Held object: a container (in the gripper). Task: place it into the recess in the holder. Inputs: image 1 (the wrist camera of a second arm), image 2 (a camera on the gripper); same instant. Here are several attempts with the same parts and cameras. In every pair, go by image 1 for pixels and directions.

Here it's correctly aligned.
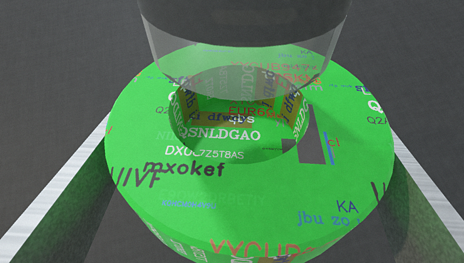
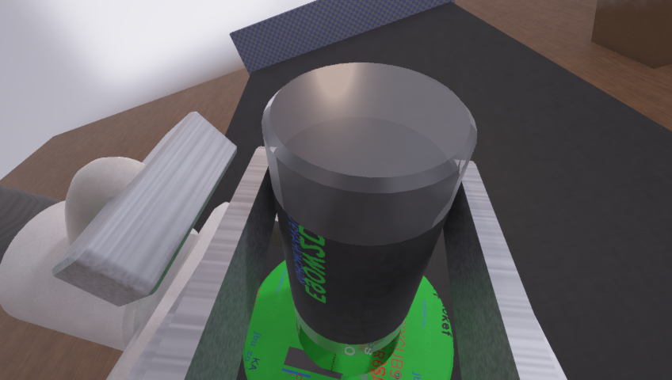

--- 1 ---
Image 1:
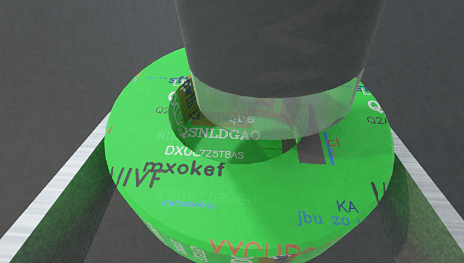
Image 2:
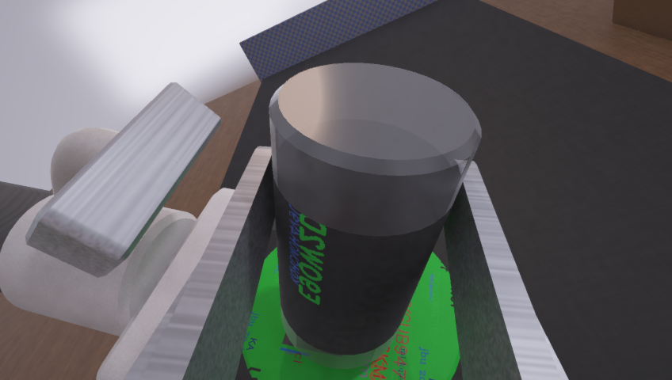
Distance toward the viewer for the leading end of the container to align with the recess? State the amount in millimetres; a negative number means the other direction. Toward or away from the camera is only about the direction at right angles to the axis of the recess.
-1.0

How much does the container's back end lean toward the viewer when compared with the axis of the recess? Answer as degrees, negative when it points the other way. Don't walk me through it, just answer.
-7

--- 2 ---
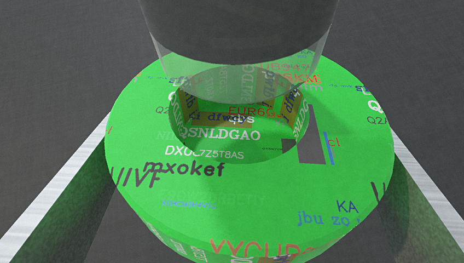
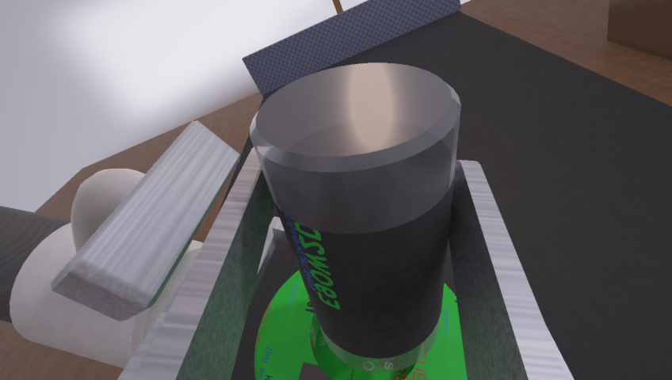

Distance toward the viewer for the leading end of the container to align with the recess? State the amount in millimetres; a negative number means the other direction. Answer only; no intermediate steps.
5.6

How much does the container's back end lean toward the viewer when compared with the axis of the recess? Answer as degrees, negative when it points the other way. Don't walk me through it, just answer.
6

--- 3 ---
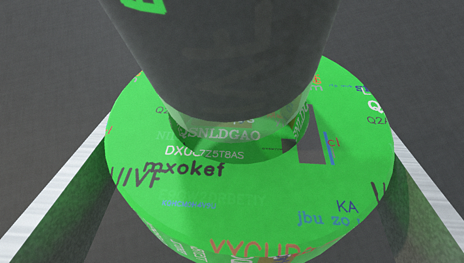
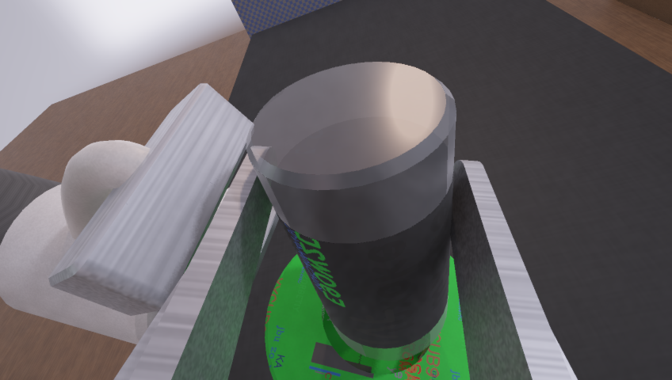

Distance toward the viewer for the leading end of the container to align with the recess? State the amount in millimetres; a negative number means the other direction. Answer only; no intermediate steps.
2.5

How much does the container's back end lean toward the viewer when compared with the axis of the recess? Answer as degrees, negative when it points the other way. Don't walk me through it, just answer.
14

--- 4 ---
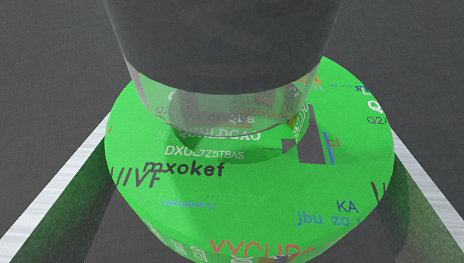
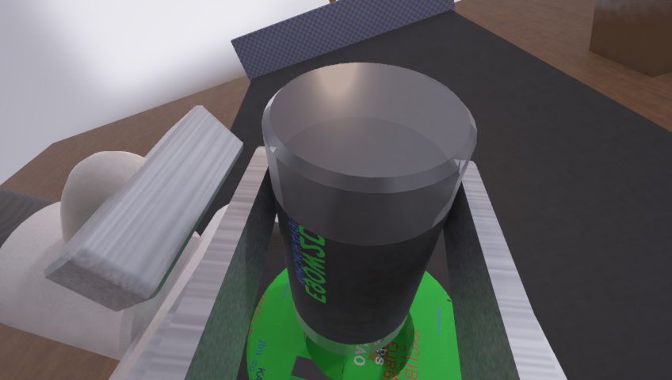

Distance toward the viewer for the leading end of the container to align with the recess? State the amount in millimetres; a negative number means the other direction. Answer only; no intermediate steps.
-5.2

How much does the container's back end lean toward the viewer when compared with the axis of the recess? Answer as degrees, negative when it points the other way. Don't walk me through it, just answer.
0
